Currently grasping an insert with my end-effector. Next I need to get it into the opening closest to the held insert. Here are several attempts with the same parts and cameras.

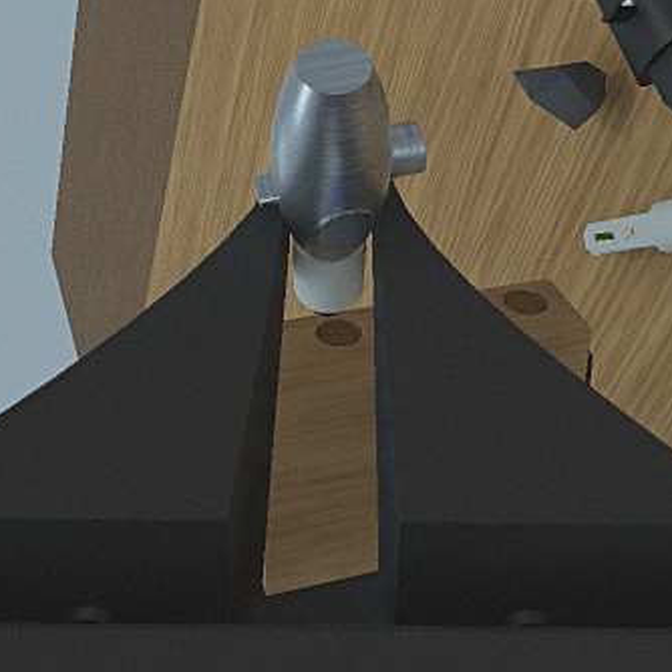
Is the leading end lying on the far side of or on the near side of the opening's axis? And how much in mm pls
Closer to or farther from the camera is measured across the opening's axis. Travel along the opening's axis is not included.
Near side, 1 mm
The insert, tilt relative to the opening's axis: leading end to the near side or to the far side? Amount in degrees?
Far side, 25°
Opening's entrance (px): (339, 331)
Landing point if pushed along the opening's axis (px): (327, 335)
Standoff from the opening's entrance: 7 mm

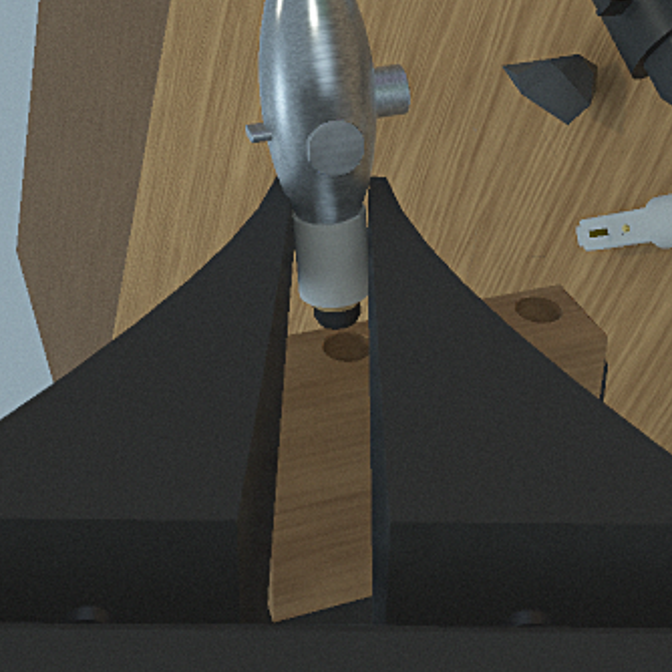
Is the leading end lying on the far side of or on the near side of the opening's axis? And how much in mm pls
Near side, 2 mm
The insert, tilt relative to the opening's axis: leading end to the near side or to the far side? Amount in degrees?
Near side, 6°
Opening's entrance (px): (347, 345)
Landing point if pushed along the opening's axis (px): (337, 353)
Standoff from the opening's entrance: 7 mm

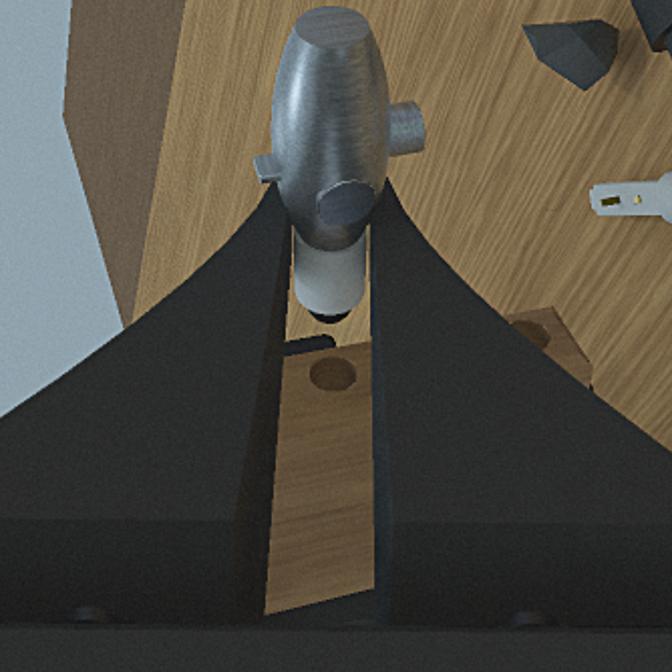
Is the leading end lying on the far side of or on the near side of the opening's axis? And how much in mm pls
Far side, 4 mm
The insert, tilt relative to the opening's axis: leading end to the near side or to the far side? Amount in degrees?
Far side, 8°
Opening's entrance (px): (333, 373)
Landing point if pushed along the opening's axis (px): (329, 354)
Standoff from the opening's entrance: 11 mm

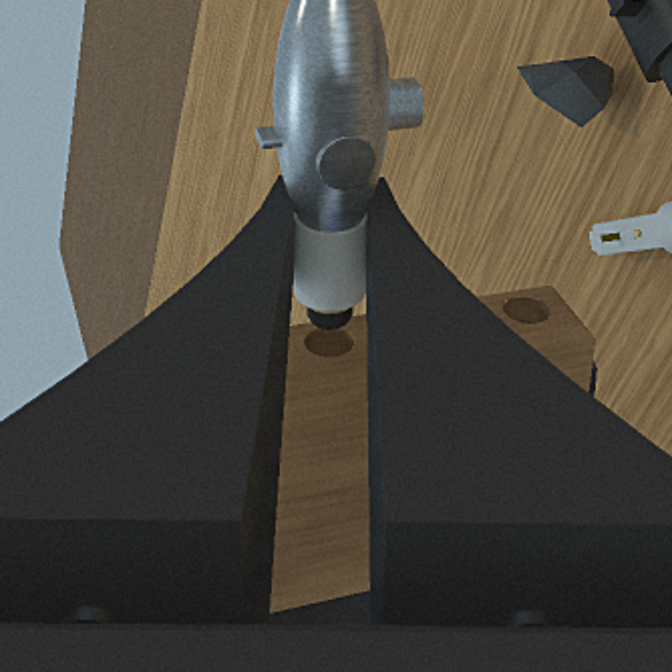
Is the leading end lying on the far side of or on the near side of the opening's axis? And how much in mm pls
0 mm
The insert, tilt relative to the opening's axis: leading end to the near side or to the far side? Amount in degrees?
0°
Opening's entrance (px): (329, 341)
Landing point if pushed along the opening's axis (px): (329, 341)
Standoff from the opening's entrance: 5 mm

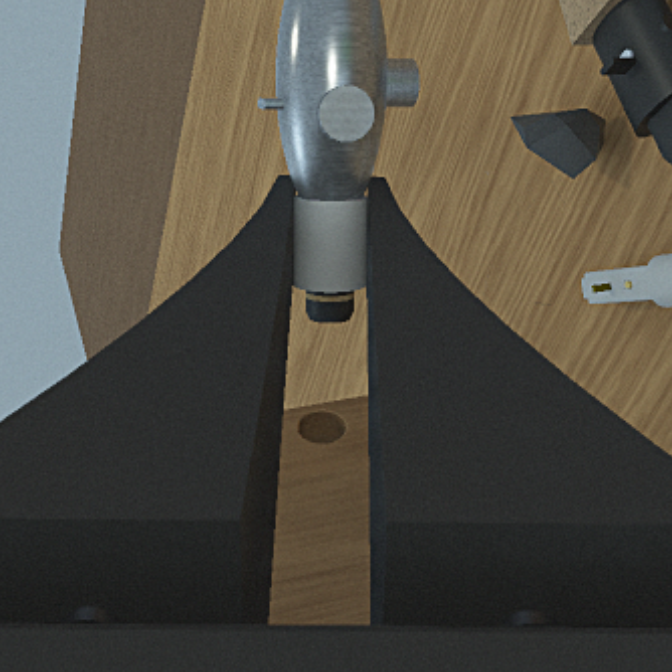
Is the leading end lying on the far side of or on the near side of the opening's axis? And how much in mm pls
Near side, 4 mm
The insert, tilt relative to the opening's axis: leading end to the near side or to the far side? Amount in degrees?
Near side, 22°
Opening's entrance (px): (322, 426)
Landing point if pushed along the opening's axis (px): (328, 441)
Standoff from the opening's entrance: 25 mm

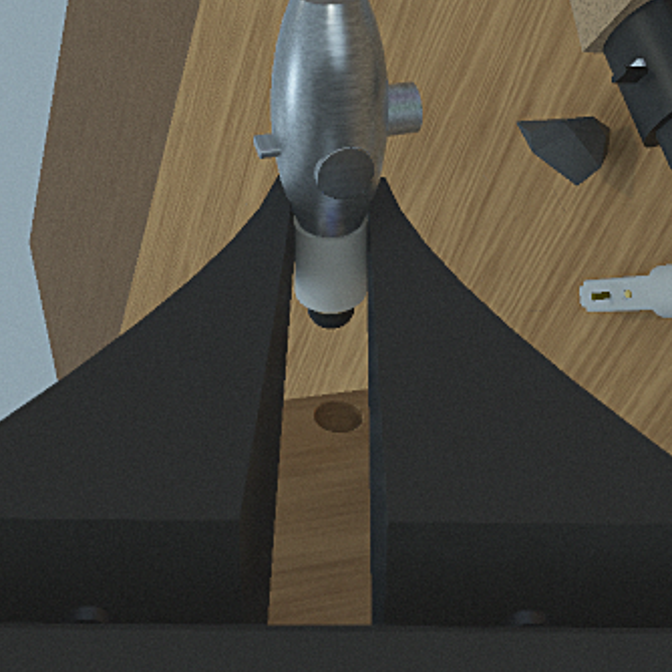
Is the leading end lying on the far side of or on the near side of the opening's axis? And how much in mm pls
Far side, 3 mm
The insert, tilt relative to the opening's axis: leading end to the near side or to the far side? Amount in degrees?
Far side, 4°
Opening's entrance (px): (338, 415)
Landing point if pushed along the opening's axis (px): (324, 403)
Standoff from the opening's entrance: 18 mm

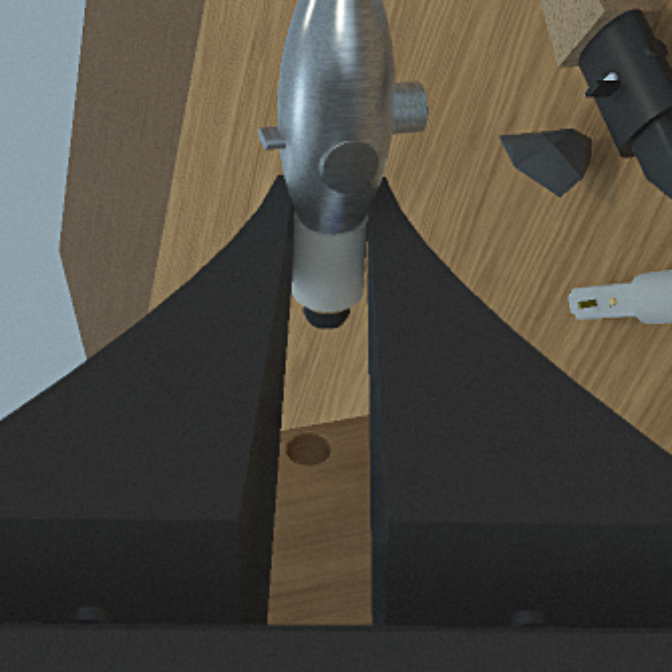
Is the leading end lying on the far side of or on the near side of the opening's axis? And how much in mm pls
Near side, 2 mm
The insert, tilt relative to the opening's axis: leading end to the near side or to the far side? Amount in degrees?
Far side, 1°
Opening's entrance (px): (309, 448)
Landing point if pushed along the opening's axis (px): (325, 458)
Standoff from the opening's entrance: 30 mm
